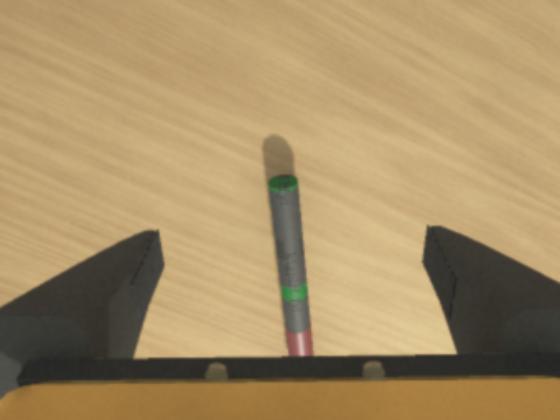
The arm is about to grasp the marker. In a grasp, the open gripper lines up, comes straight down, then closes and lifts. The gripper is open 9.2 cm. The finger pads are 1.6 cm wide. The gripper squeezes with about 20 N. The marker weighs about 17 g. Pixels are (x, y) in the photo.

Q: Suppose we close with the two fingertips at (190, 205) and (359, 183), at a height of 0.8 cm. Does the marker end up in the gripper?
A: Yes.
